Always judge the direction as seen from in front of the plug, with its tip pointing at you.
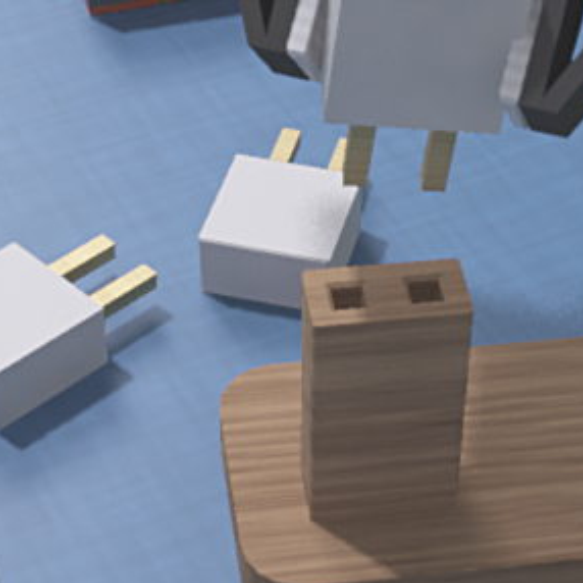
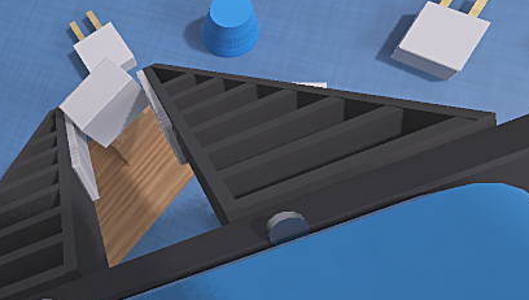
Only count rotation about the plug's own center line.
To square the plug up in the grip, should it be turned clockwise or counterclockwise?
Counterclockwise
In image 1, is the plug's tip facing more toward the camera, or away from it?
Away
